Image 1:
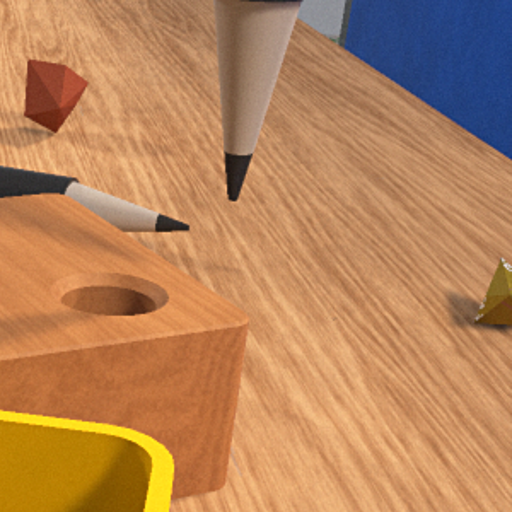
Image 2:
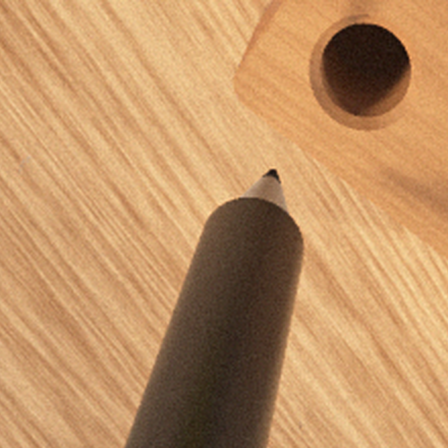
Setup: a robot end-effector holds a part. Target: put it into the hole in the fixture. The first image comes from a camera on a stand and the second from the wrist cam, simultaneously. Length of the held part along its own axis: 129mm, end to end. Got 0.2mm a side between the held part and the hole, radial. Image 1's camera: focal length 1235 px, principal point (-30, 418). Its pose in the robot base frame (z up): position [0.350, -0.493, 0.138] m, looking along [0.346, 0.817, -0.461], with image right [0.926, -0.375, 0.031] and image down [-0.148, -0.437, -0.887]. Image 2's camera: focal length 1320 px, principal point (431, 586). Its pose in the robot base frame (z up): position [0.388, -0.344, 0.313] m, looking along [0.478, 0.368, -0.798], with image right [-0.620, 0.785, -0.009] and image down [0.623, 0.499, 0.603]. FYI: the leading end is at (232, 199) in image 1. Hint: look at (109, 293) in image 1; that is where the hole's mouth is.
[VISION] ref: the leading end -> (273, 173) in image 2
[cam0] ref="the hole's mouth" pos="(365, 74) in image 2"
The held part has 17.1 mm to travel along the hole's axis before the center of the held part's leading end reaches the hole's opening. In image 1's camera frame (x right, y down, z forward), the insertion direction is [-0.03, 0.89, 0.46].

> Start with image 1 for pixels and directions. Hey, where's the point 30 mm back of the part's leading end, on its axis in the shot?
(254, 23)
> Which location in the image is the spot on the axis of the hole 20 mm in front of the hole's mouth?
(118, 185)
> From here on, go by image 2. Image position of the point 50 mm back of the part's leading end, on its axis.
(241, 286)
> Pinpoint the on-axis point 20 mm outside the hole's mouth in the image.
(359, 107)
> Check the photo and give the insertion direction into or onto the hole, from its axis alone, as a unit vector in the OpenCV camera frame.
[0.01, -0.60, 0.80]
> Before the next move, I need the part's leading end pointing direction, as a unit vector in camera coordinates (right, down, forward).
[0.00, -0.60, 0.80]
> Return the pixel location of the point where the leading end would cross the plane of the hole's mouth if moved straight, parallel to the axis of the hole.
(282, 141)
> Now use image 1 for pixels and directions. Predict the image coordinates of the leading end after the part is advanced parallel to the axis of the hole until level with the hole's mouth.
(220, 290)
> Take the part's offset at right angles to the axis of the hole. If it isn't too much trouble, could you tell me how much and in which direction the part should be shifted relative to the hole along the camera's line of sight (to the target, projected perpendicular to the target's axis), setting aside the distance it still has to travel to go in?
6.6 mm toward the camera
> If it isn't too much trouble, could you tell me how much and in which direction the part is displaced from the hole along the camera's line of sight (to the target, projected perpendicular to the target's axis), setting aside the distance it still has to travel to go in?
6.6 mm away from the camera
